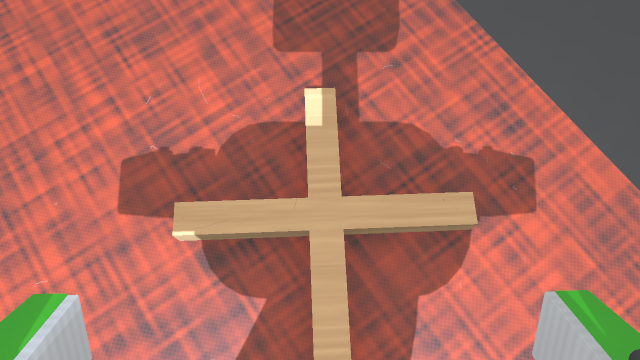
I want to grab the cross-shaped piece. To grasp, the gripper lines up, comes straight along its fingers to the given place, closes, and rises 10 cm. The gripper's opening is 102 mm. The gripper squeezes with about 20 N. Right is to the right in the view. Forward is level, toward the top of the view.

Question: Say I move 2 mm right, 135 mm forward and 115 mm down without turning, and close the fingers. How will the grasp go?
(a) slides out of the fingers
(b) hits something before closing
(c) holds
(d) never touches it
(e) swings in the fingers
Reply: d

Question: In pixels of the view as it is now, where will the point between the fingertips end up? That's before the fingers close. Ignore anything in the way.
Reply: (318, 77)

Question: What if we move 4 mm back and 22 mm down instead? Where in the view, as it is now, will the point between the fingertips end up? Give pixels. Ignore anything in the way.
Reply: (313, 342)

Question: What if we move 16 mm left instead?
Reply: (244, 322)
